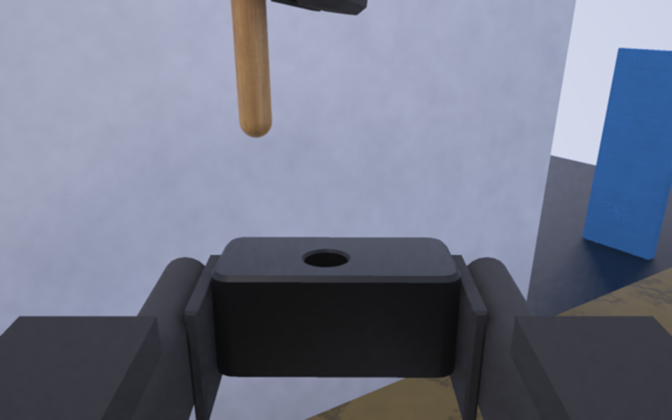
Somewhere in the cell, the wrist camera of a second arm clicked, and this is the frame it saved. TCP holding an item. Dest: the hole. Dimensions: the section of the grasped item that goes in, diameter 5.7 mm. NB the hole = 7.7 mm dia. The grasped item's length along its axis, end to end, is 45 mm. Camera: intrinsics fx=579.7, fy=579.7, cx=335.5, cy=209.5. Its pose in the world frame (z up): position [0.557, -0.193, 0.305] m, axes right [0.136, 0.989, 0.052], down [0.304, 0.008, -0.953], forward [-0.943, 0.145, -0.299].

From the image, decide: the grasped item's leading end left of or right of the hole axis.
Left
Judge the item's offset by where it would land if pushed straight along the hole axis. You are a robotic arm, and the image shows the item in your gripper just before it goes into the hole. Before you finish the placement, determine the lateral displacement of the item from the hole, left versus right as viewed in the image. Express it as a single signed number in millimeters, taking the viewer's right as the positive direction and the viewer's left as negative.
-12 mm
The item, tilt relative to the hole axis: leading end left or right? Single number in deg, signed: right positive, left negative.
1
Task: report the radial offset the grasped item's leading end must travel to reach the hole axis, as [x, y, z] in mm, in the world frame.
[6.2, 11.2, 0.6]
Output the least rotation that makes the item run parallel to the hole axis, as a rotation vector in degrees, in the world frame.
[-1, 0, 0]
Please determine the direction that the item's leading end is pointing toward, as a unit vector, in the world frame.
[0.02, 0.07, -1.00]
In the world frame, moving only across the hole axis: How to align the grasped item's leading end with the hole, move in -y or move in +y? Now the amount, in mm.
+y, 11 mm
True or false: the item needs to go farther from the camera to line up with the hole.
False
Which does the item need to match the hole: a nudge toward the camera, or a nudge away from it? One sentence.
It needs a nudge toward the camera.
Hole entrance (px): (326, 257)
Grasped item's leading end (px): (256, 137)
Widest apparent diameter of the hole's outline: 43 px
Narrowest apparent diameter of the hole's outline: 16 px
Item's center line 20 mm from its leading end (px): (249, 15)
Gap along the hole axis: 21 mm
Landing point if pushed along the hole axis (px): (261, 248)
